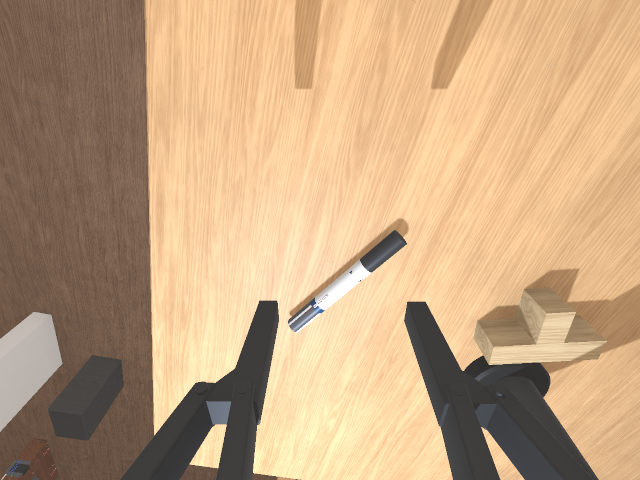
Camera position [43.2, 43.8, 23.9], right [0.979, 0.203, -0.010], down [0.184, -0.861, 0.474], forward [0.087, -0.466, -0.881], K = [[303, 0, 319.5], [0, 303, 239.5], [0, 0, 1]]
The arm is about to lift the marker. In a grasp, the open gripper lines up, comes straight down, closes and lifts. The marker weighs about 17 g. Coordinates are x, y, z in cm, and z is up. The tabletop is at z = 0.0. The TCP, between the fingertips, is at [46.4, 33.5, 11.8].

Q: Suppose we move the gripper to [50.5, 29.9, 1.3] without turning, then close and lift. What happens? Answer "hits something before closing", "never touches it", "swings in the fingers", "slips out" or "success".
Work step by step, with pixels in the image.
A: Open fingertips: [333, 269] and [407, 269]
Their height above the table: 1.3 cm
Way in: clear.
The fingers overlap it by 0.3 cm from their tips.
They meet a corner or a slope.
That's too steep for friction to hold.
Answer: slips out
